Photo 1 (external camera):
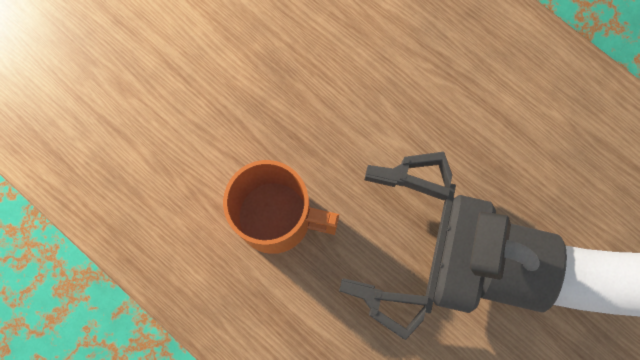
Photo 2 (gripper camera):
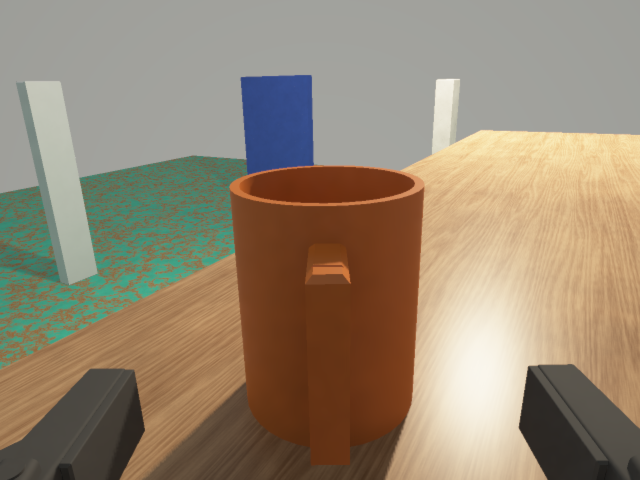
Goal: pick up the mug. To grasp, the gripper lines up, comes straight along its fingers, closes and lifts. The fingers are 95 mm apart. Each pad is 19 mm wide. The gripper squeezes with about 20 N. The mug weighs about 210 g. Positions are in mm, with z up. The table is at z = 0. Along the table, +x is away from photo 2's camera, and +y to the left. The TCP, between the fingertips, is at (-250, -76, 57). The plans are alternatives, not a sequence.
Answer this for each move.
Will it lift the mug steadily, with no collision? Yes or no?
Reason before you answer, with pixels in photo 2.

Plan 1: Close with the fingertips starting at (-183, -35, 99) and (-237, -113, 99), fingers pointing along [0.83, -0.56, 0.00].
Open fingertips: (209, 179) and (476, 217)
Their height above the table: 99 mm
Way in: clear.
The fingers overlap it by 3 mm from their tips.
They only catch its edge, so the first finger pushes it aside.
Answer: No

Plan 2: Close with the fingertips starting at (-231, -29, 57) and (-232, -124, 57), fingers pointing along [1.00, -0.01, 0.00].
Open fingertips: (165, 356) and (495, 353)
Their height above the table: 57 mm
Way in: clear.
The fingers overlap it by 4 mm from their tips.
Width at the pads: 11 mm
Once gripped, the pads press on it head-on.
Weight: about 210 g
Center of mass: (328, 312)
The pads can hold that.
Answer: Yes

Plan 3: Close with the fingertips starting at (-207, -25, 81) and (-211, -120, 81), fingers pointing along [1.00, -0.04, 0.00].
Open fingertips: (169, 249) and (467, 248)
Their height above the table: 81 mm
Way in: clear.
The fingers overlap it by 26 mm from their tips.
Width at the pads: 11 mm
Once gripped, the pads press on it head-on.
Weight: about 210 g
Center of mass: (328, 312)
The pads can hold that.
Answer: Yes

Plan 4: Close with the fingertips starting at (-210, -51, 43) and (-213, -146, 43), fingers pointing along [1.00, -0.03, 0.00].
Open fingertips: (256, 354) and (537, 355)
Their height above the table: 43 mm
Way in: clear.
The fingers overlap it by 25 mm from their tips.
Width at the pads: 13 mm
Once gripped, the pads press on it head-on.
Weight: about 210 g
Center of mass: (328, 312)
The pads can hold that.
Answer: Yes

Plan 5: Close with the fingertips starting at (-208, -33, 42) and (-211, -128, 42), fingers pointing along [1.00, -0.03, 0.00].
Open fingertips: (204, 356) and (480, 356)
Their height above the table: 42 mm
Way in: clear.
The fingers overlap it by 26 mm from their tips.
Width at the pads: 12 mm
Once gripped, the pads press on it head-on.
Weight: about 210 g
Center of mass: (328, 312)
The pads can hold that.
Answer: Yes
